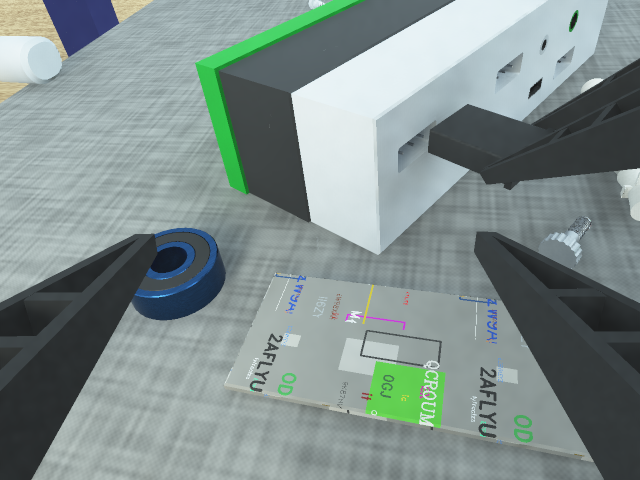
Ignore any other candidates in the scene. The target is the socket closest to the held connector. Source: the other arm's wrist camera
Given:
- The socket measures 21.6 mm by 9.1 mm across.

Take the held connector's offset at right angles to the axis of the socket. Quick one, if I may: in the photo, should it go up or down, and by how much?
Down, 8.2 mm

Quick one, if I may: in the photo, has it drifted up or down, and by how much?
Up, 8.2 mm

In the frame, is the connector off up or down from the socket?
up

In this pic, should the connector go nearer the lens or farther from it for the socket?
Nearer

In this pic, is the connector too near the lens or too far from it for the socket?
Too far

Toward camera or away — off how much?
4.9 mm away from the camera.

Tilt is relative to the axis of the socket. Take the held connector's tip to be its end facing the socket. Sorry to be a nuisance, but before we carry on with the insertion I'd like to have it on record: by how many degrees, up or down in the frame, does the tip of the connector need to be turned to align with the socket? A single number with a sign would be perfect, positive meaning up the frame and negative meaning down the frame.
-4°

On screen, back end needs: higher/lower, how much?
Higher, 4°

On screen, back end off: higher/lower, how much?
Lower, 4°
